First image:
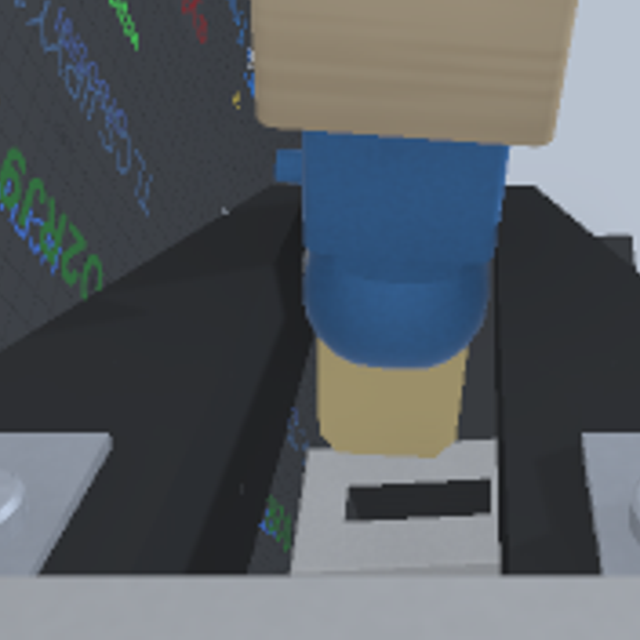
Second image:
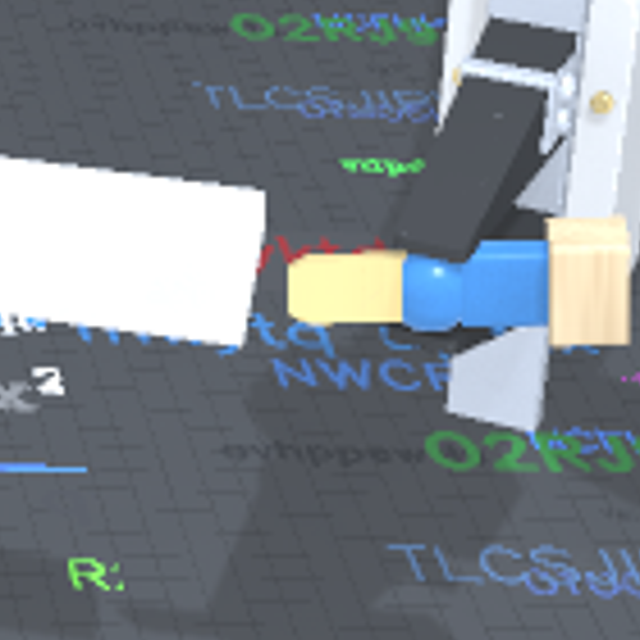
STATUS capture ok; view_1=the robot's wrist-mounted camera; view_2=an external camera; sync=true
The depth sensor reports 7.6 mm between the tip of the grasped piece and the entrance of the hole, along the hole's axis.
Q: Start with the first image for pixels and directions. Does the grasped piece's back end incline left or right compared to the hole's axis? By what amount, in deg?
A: right, 10.8°
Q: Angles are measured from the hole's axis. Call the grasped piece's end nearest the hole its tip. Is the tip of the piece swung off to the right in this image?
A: No.
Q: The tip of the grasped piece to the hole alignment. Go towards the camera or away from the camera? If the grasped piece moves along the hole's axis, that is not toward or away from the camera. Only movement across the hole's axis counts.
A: towards
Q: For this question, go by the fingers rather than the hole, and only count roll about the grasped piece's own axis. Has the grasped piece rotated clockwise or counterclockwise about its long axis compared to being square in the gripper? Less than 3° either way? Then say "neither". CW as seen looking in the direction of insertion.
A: neither
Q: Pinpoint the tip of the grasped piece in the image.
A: (386, 448)
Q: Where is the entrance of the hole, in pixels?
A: (418, 500)
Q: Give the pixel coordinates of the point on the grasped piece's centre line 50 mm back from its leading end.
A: (408, 106)
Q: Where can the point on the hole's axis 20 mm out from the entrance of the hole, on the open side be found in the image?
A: (392, 397)
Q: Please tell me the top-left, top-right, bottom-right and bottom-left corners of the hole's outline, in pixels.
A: (347, 486), (491, 478), (491, 514), (344, 522)
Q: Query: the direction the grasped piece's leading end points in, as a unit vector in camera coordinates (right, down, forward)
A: [-0.09, 0.77, 0.63]
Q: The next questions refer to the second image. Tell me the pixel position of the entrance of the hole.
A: (253, 268)
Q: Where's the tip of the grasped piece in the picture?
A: (288, 290)
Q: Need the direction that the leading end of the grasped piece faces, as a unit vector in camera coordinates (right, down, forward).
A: [-0.98, 0.03, 0.21]
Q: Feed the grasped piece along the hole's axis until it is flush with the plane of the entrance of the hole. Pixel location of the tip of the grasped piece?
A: (251, 285)
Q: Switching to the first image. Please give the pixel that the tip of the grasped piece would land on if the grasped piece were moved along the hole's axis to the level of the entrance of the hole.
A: (396, 484)
